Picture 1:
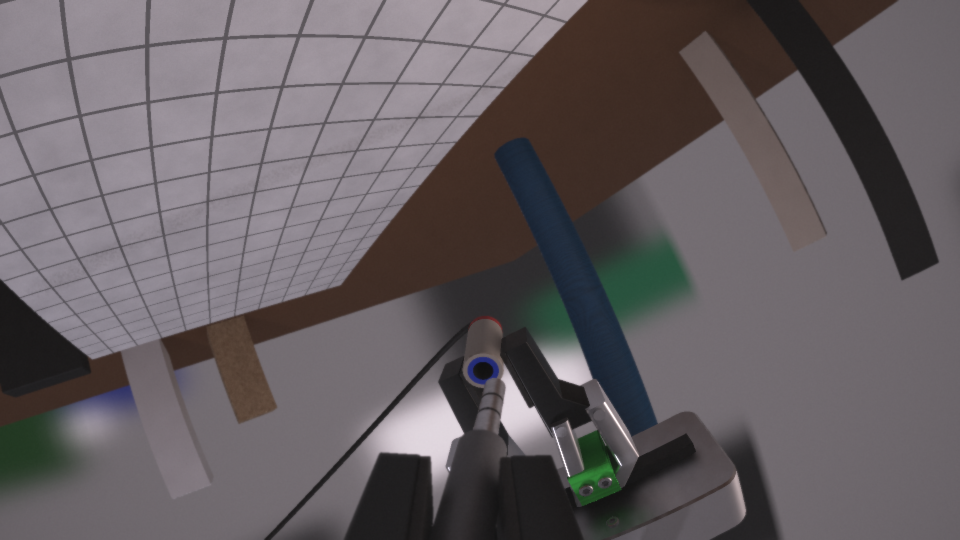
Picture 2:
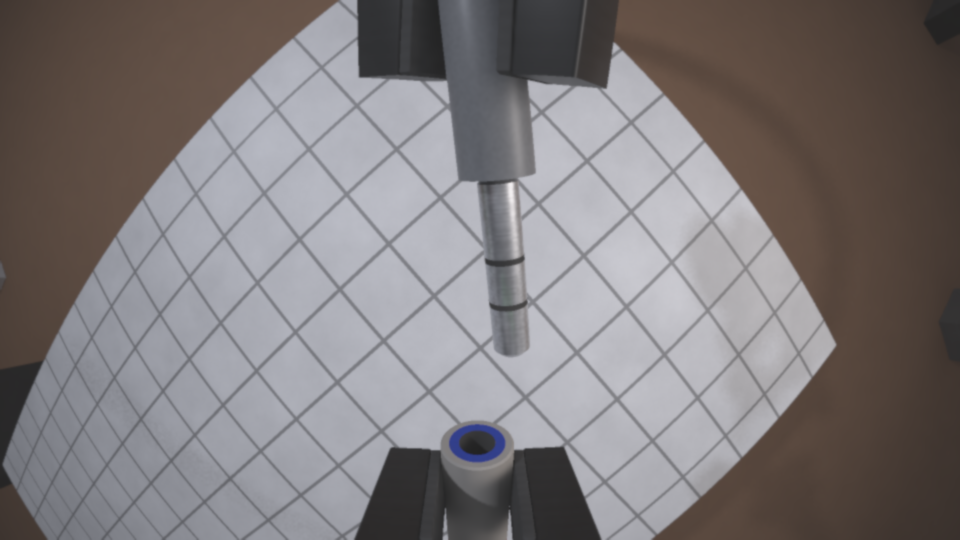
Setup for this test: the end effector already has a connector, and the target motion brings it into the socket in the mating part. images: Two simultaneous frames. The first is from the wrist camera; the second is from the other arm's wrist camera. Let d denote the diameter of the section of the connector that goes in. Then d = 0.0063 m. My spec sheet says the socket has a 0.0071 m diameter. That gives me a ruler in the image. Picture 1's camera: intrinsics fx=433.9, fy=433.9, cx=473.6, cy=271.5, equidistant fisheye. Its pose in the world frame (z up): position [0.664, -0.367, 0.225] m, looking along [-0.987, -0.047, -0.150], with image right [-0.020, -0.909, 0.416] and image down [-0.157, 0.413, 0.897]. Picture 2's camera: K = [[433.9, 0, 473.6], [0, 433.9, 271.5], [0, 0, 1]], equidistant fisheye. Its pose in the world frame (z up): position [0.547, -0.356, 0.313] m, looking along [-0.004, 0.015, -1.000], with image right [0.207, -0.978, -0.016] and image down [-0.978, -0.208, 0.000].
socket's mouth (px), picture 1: x=483, y=370
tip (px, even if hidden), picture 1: x=495, y=385
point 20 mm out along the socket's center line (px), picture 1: x=481, y=401
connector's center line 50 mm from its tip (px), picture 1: x=468, y=508
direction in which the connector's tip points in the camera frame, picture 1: [0.15, -0.27, 0.95]
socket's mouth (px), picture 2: x=477, y=442
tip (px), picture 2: x=512, y=350
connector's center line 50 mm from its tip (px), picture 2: x=483, y=44
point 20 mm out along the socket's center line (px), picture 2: x=476, y=355
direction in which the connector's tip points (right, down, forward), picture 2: [0.10, 0.94, 0.33]
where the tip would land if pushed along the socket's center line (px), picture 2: x=508, y=432
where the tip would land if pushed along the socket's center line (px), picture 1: x=495, y=357
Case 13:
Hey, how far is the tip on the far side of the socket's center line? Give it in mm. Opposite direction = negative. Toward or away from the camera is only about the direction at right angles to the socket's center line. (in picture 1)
-5.4
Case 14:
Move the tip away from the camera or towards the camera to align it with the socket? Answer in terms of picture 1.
away
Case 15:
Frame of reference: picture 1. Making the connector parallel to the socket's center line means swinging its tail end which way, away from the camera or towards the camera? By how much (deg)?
towards, 1°
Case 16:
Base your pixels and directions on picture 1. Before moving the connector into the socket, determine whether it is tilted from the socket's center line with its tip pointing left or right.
right
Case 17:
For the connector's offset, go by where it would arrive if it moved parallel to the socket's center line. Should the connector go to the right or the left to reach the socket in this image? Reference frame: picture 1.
The left
